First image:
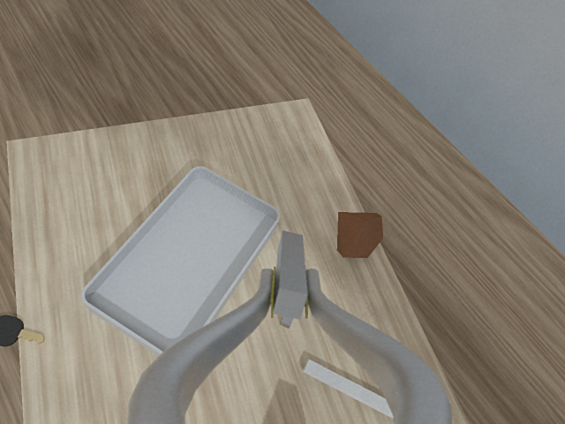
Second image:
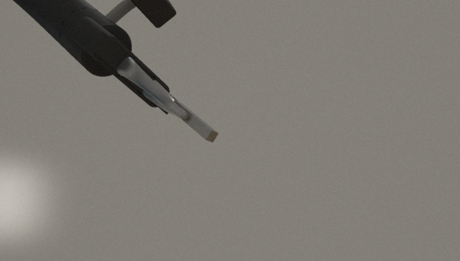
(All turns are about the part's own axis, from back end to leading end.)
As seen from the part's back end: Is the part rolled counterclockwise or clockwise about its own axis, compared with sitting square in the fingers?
clockwise

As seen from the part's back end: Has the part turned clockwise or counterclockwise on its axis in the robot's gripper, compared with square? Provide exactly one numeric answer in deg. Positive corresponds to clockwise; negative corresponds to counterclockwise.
+13

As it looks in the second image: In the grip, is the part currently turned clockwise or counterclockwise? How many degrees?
counterclockwise, 13°

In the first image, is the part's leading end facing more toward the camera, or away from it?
away
